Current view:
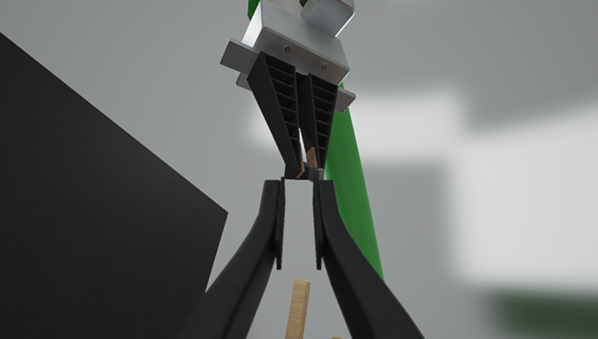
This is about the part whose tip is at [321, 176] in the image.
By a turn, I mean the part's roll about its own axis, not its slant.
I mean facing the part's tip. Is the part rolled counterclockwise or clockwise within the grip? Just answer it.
counterclockwise

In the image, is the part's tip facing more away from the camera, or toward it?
toward
